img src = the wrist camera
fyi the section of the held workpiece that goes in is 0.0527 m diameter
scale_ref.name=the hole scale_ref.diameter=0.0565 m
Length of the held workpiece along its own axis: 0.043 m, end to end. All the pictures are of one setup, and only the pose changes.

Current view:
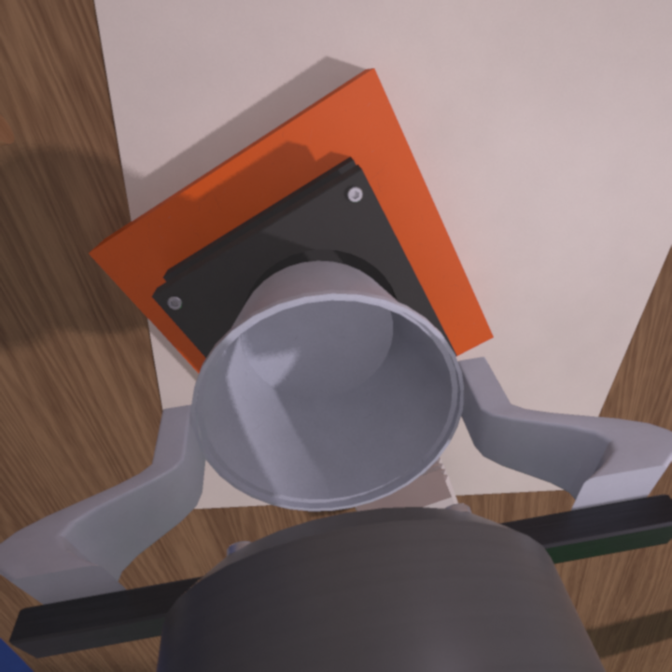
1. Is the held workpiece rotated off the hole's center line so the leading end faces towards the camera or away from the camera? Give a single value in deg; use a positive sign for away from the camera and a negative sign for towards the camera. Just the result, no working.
0
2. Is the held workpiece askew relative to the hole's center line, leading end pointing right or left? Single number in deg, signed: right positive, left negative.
0
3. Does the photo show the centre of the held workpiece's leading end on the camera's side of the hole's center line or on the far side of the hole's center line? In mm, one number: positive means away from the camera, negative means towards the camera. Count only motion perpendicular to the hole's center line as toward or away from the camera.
-1.9

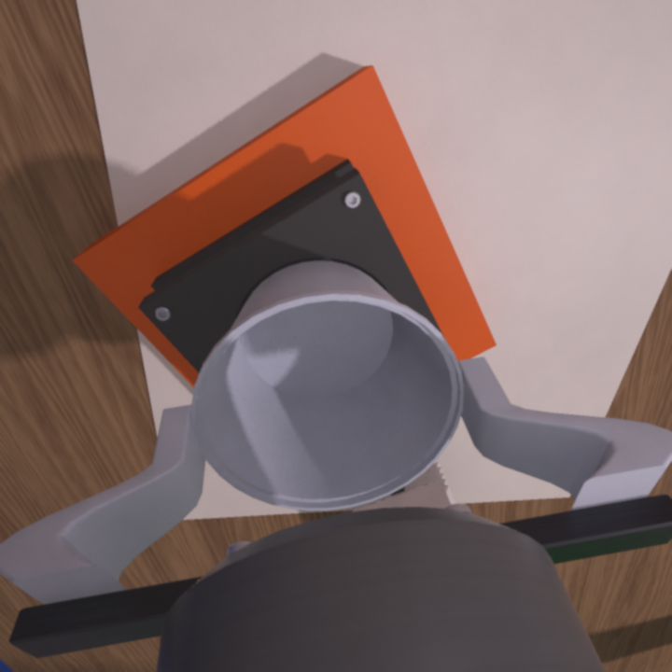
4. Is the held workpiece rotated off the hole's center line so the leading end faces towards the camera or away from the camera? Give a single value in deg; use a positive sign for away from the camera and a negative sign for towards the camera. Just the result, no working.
0
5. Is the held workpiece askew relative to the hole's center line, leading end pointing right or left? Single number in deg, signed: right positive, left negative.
0
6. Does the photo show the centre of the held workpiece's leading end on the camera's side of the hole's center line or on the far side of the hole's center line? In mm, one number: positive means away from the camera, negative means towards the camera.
-1.5

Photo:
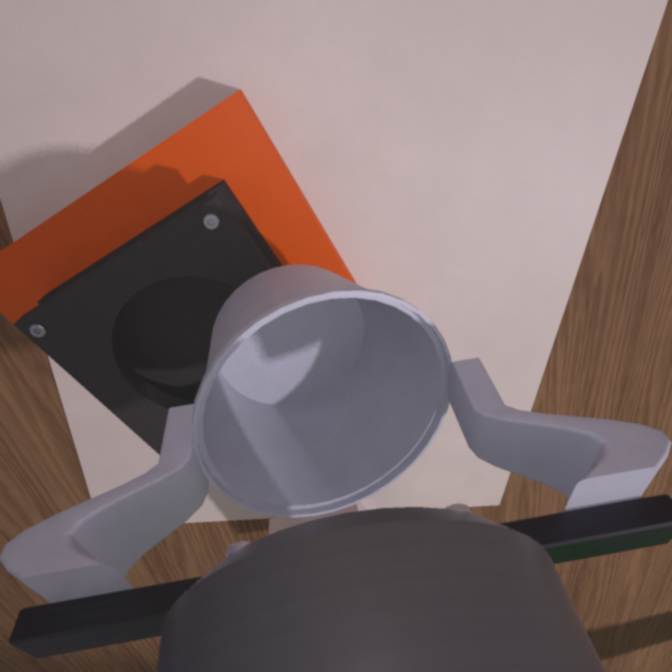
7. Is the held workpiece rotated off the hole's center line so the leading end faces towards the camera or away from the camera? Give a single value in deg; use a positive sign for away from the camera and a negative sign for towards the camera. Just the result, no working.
4
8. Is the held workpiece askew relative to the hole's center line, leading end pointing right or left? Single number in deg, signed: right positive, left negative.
-12
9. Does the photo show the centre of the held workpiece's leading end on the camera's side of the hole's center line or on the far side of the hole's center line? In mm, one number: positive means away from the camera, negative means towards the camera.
-13.9

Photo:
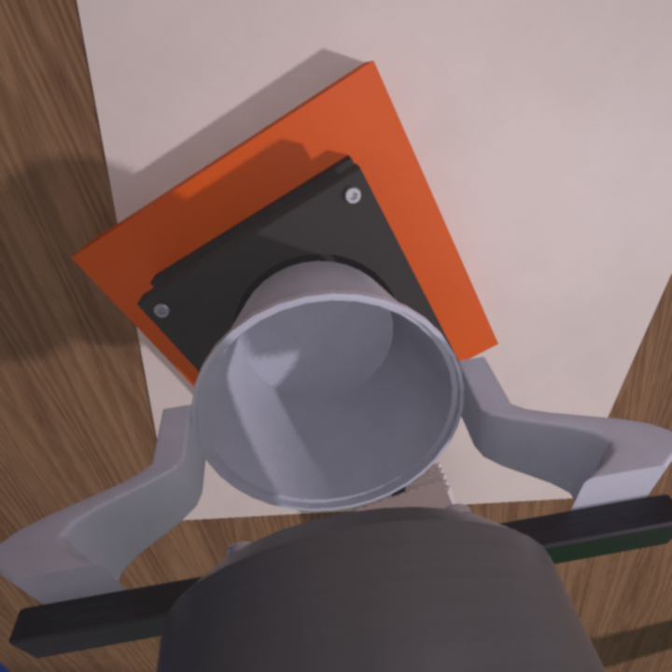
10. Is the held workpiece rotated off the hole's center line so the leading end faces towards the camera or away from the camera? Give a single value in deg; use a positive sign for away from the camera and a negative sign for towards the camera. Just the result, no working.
0
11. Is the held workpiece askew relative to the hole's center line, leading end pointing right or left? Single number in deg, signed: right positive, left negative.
0
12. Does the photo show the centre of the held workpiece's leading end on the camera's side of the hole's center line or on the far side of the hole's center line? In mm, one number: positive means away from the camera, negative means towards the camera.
0.0

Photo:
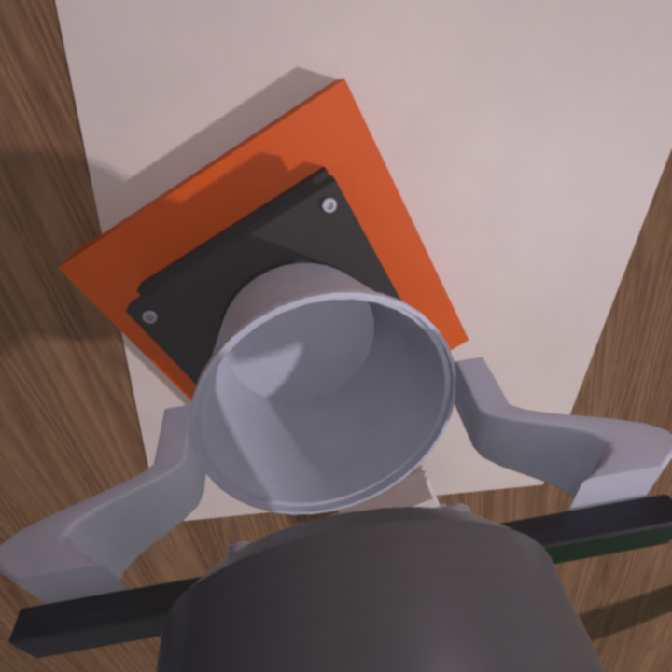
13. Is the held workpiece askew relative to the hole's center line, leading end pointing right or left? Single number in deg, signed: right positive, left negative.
-5
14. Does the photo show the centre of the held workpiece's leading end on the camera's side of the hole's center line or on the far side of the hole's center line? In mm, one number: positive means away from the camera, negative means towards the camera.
-4.3

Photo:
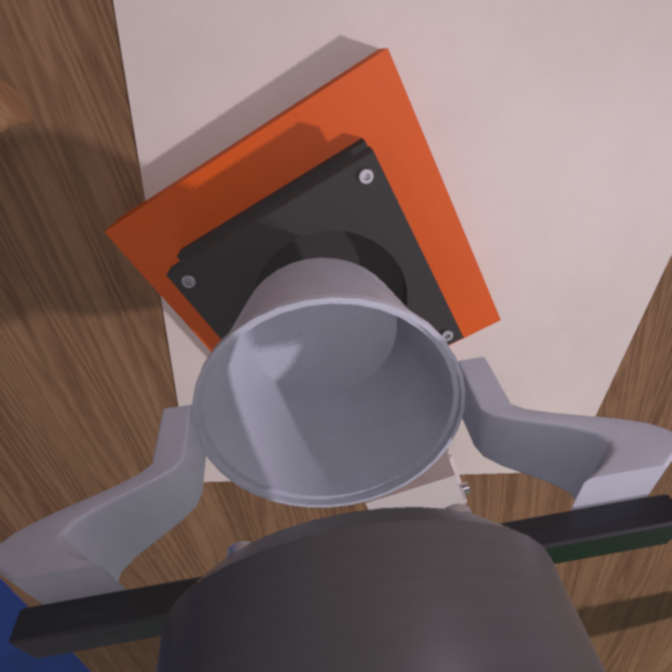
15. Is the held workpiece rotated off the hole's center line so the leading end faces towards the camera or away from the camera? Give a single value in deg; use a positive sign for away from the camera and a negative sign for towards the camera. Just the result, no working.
0
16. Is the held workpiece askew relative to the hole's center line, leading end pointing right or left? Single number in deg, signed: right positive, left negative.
0
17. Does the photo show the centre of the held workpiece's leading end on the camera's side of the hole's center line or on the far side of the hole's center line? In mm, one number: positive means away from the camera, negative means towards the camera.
0.4

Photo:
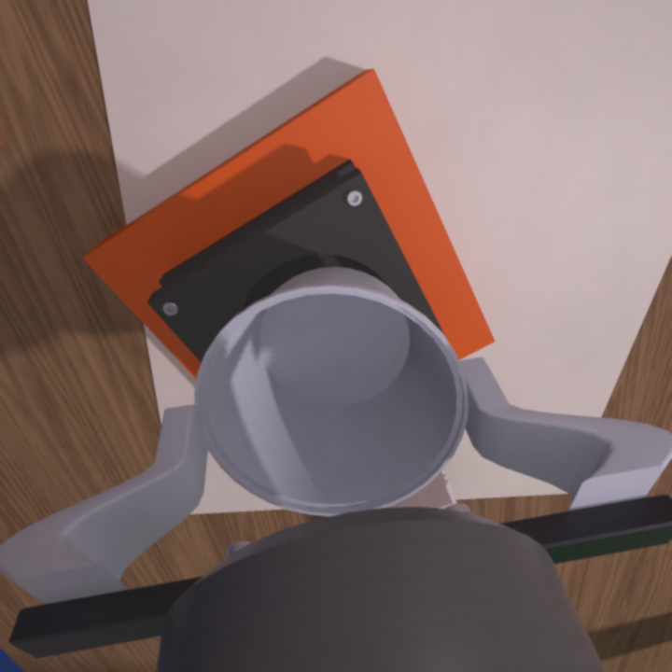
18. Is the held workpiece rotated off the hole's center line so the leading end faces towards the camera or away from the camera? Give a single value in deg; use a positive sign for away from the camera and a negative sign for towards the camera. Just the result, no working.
6
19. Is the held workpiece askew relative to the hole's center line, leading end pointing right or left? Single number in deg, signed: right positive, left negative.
7
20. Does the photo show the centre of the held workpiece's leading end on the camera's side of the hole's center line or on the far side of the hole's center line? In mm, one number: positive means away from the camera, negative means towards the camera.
1.3

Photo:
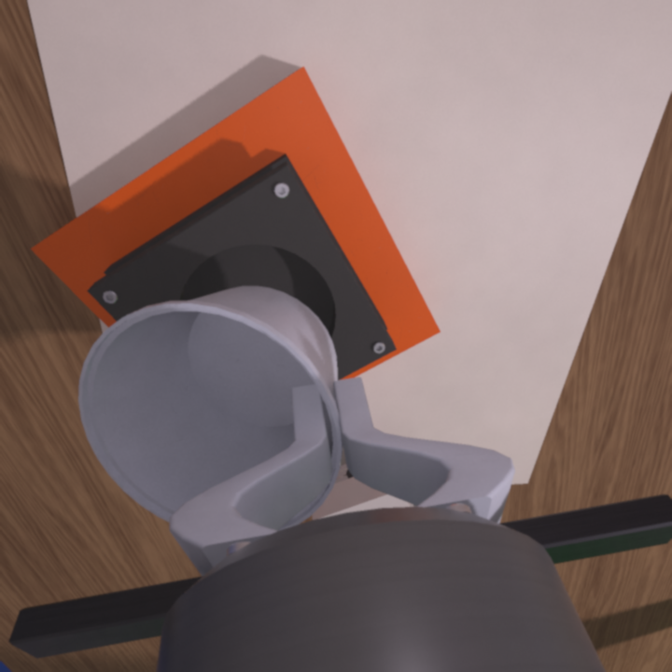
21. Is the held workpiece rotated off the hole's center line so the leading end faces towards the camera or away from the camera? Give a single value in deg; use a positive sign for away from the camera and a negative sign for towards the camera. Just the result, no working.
5
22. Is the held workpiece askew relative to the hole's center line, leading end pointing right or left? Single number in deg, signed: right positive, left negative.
17
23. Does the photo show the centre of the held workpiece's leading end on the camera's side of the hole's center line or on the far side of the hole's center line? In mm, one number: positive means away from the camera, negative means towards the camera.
6.4
